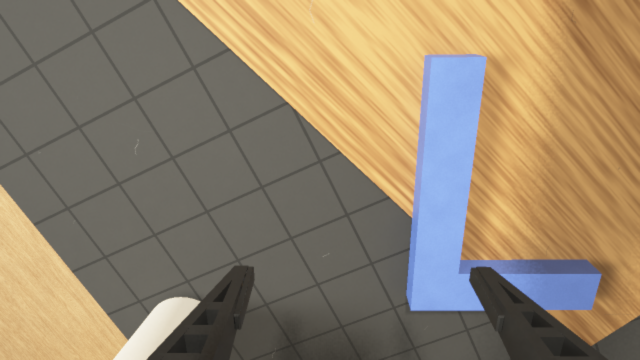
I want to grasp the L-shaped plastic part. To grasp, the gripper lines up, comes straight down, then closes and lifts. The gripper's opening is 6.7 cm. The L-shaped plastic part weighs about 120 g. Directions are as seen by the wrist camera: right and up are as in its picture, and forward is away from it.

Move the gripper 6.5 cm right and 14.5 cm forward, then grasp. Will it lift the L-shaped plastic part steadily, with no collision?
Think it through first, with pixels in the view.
Open fingertips: (386, 223) and (488, 224)
Their height above the table: 0.4 cm
Way in: clear.
The fingers overlap it by 1.3 cm from their tips.
Width at the pads: 2.8 cm
Once gripped, the pads press on it head-on.
Weight: about 120 g
Center of mass: (470, 228), 2.1 cm horizontally from the middle of where it's gripped
The pads can hold that.
Answer: Yes

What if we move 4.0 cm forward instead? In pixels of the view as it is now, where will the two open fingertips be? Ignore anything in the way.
(269, 251) and (434, 251)

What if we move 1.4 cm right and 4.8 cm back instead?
(284, 326) and (626, 328)

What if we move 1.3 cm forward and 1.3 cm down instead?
(260, 301) and (455, 303)

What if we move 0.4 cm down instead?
(253, 286) and (468, 287)
